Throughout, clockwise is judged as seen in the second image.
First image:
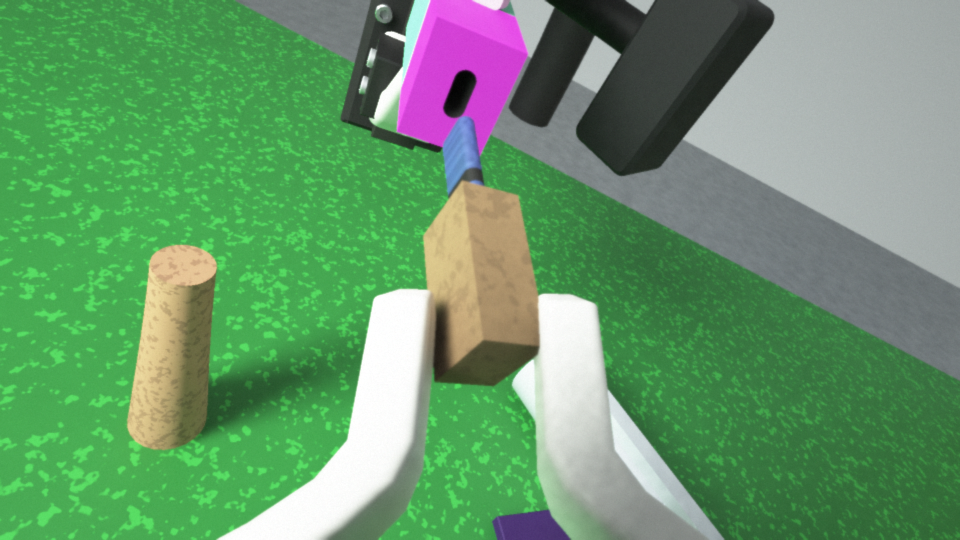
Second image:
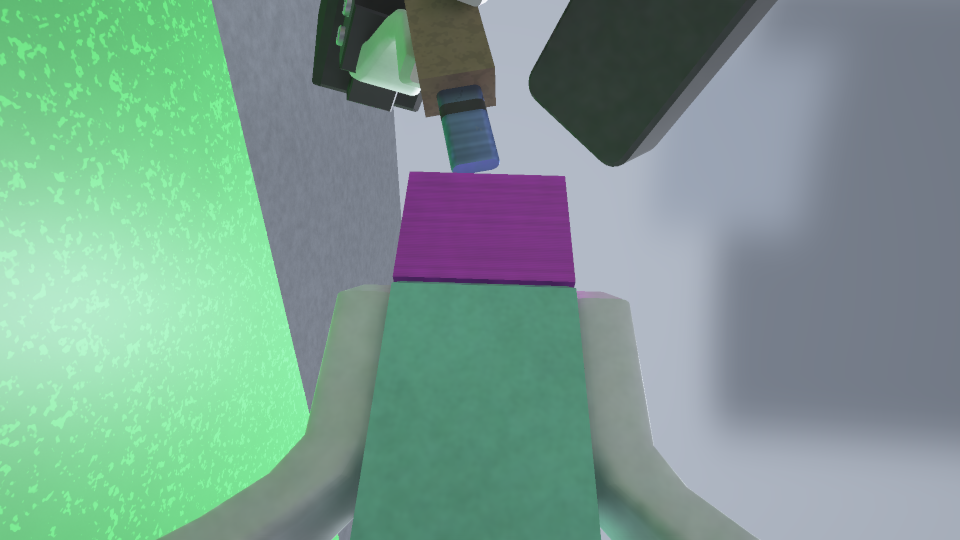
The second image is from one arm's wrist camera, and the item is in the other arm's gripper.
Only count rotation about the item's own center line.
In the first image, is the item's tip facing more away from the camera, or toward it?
away

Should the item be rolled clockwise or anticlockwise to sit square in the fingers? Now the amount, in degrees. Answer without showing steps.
clockwise, 28 degrees

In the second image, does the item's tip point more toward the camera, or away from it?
toward
